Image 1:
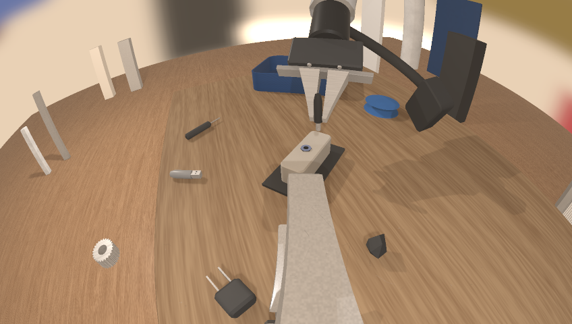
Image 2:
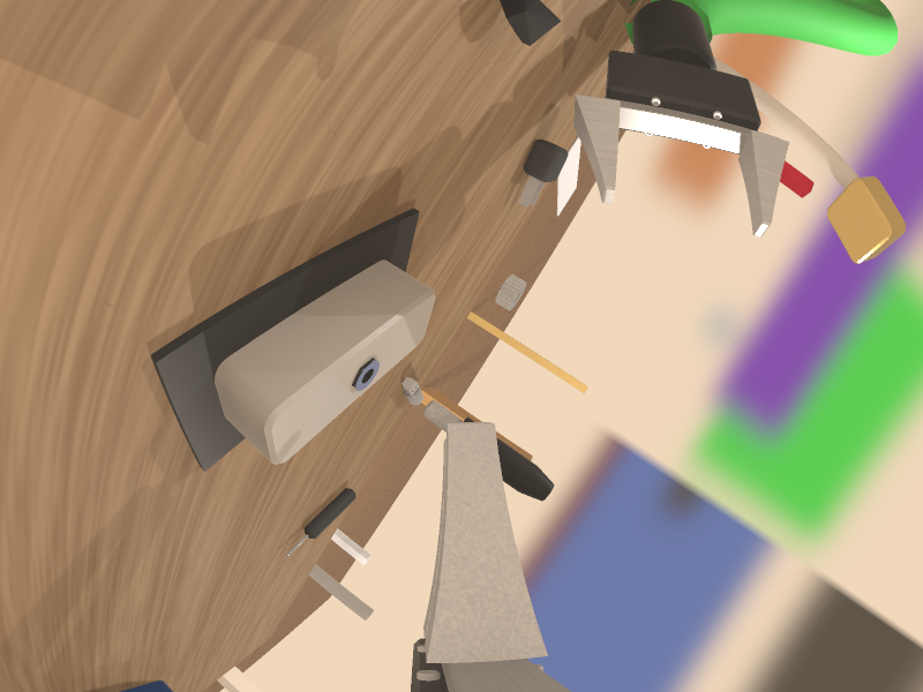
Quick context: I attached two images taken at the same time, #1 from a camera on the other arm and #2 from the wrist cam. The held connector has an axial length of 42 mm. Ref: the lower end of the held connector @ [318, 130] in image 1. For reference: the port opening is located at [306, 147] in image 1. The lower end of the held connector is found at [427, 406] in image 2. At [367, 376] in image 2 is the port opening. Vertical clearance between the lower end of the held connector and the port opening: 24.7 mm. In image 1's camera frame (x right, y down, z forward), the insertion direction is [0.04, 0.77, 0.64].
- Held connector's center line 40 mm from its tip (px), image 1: [317, 96]
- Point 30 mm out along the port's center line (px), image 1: [306, 125]
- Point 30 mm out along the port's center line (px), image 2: [441, 429]
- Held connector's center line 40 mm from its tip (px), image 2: [542, 489]
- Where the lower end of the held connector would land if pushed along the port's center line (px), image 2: [361, 359]
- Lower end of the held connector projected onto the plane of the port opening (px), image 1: [317, 148]
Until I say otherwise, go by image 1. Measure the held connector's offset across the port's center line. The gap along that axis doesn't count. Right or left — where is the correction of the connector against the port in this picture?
Left
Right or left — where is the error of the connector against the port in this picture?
Right
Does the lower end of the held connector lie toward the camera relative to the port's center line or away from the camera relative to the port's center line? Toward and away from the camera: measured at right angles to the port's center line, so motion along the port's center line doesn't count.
Toward
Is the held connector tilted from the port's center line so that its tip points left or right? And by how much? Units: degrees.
Right, 3 degrees
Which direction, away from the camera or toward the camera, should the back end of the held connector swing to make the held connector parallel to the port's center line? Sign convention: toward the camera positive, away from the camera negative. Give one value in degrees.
+1
